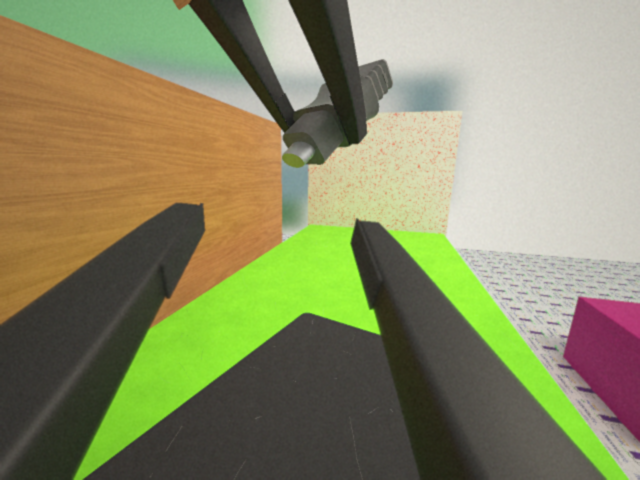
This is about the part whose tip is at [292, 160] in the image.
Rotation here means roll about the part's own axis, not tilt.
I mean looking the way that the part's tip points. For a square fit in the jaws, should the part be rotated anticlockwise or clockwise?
Anticlockwise
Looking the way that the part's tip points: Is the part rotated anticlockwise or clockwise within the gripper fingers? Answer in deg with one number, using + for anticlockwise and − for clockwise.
-5
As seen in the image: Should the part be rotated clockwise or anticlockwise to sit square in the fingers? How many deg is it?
Clockwise, 5°
